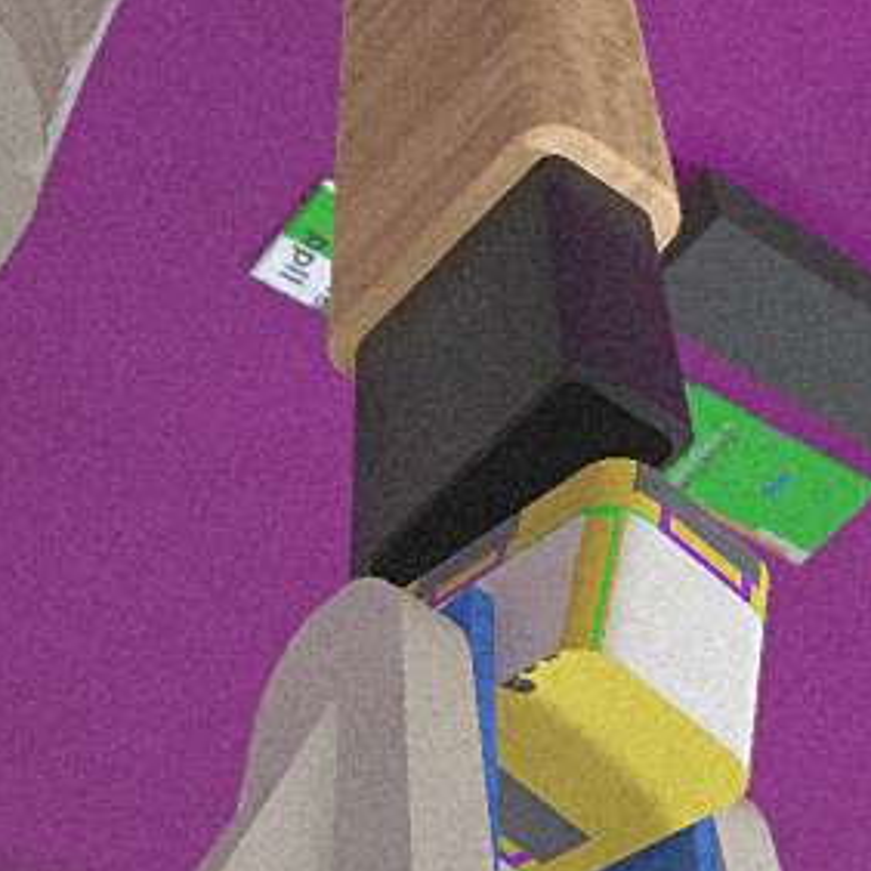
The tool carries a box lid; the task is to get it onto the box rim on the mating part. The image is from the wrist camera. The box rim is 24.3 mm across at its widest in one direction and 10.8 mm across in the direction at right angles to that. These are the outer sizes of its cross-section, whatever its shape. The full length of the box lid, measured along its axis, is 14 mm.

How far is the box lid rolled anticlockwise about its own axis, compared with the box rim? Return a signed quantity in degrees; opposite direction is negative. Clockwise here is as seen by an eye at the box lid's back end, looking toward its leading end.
-2.2
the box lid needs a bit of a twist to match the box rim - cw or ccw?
ccw
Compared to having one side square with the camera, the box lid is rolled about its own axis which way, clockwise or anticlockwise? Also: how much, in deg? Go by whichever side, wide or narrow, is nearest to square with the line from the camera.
33.8° clockwise
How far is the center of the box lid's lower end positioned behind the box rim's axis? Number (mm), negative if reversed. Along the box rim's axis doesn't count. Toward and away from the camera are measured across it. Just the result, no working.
+1.4
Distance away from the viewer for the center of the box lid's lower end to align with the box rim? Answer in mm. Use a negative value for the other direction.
-1.4
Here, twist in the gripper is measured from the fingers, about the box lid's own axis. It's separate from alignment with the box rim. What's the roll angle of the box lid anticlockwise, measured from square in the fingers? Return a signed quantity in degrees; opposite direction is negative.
+0.9
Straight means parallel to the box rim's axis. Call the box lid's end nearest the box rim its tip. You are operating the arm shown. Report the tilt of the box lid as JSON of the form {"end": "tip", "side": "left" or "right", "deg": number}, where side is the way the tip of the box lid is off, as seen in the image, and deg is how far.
{"end": "tip", "side": "right", "deg": 14.2}
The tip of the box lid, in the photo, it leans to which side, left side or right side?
right
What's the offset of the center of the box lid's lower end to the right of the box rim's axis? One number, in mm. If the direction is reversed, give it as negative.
+1.8
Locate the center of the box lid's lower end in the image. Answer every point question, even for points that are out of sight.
(554, 603)
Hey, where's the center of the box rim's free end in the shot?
(518, 510)
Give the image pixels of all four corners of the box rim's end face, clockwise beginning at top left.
(339, 582), (577, 355), (705, 436), (465, 651)
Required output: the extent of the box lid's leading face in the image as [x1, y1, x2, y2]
[339, 438, 789, 747]
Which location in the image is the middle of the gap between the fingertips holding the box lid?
(514, 706)
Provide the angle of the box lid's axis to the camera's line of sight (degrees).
49.6
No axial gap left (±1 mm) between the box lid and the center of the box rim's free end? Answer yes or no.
no
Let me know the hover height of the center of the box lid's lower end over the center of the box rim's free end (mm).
6.6
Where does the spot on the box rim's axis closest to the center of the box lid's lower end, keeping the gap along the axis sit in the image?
(524, 589)
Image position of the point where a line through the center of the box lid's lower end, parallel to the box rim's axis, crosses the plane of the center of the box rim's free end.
(546, 524)
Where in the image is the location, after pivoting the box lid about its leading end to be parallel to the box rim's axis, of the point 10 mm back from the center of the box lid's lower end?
(567, 739)
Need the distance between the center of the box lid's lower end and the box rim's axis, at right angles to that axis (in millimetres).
2.3
